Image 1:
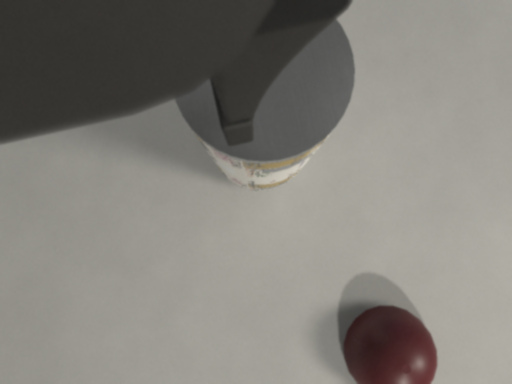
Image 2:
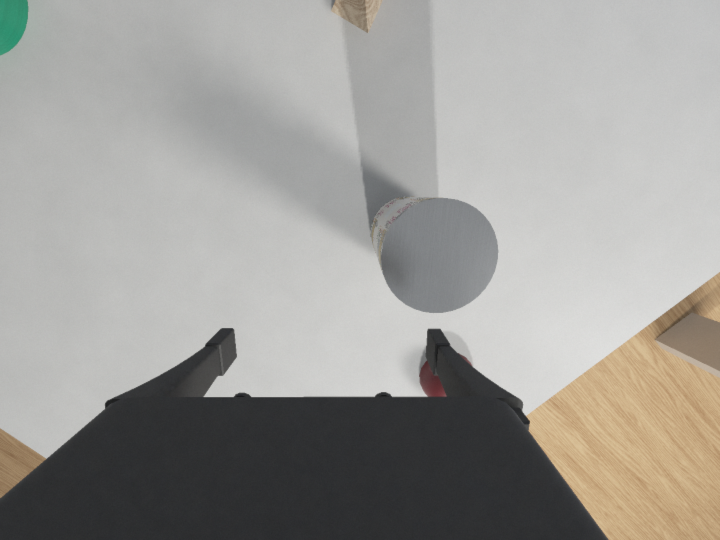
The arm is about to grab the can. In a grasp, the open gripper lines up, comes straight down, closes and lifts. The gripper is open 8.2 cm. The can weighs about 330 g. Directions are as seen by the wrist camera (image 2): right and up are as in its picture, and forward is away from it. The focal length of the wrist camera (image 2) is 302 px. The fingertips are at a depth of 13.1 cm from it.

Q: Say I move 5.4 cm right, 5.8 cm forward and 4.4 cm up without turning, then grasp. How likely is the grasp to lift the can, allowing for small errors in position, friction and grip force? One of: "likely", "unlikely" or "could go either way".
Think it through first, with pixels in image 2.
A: Open fingertips: (361, 249) and (492, 250)
Their height above the table: 10.2 cm
Way in: clear.
The fingers overlap it by 2.0 cm from their tips.
Width at the pads: 6.5 cm
Once gripped, the pads press on it head-on.
Weight: about 330 g
Center of mass: (417, 241), 0.1 cm horizontally from the middle of where it's gripped
The pads can hold that.
Answer: likely
